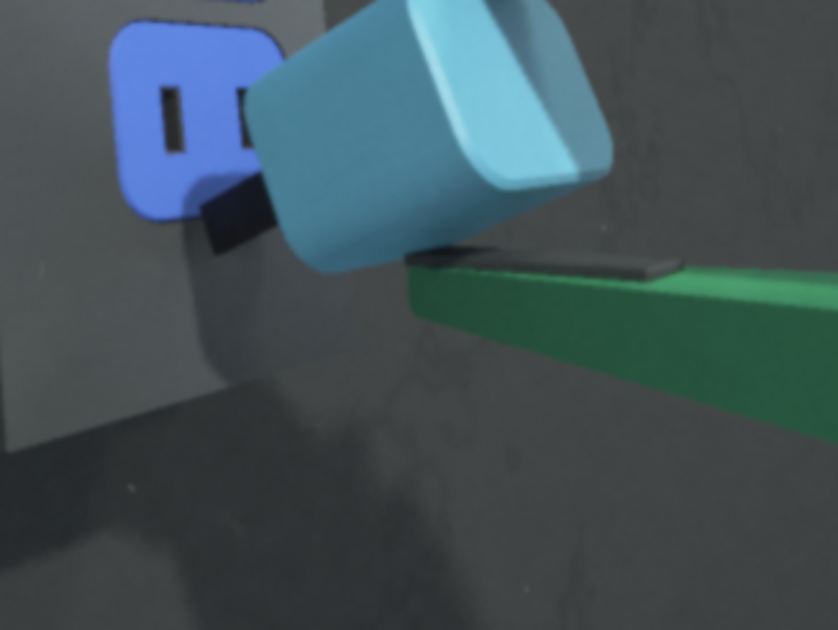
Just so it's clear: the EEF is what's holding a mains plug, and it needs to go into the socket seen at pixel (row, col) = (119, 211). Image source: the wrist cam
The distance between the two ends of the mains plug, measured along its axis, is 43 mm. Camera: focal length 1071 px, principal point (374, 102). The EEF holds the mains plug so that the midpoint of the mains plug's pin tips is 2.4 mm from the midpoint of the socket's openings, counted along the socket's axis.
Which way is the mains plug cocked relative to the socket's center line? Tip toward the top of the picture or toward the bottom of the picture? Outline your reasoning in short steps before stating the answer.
Tip at (246, 226)
30 mm back along its center line: (428, 127)
If it were straight, that would be at (447, 209)
The difference has a component of 82.9 px toward the top of the picture
At about 9.39 px/mm, that's 82.9 / 9.39 = 8.8 mm
Its rear end leans asin(8.8 / 30) = 17° that way, so its tip points toward the bottom of the picture
=> Down
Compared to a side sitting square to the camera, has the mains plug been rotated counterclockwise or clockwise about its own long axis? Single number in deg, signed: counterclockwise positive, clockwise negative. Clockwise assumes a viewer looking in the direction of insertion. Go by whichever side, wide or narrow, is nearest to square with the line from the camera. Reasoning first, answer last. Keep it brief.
Across its tip, its midline runs from (238, 202) to (254, 250)
Square to the camera, that would run from (234, 203) to (258, 248)
So it's rolled about 15° clockwise
=> -15
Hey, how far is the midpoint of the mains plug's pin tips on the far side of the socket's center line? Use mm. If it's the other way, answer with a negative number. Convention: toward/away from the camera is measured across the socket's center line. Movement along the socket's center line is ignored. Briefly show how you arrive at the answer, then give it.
Tip at (246, 226), socket at (211, 119)
Gap along the axis ≈ 2.4 mm
Pushed straight in, it lands at (233, 227)
Its miss has a component of 7.9 px to the far side
Scale that way ≈ 5.85 px/mm
Offset = 7.9 / 5.85 = 1.4 mm
=> 1.4
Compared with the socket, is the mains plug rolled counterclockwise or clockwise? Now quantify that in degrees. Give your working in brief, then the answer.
Across its tip, its midline runs from (238, 202) to (254, 250)
Matched to the socket, that would run from (238, 202) to (254, 250)
So it's rolled about 0°
=> 0°
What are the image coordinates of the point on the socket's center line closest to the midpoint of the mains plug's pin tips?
(225, 116)
